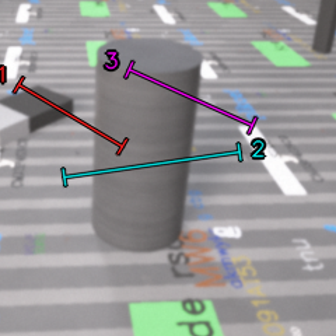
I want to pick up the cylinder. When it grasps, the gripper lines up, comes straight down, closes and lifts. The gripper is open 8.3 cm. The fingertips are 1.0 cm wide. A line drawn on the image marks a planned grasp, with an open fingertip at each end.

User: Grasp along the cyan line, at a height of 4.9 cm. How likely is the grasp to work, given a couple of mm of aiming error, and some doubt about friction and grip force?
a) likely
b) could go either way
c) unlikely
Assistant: c
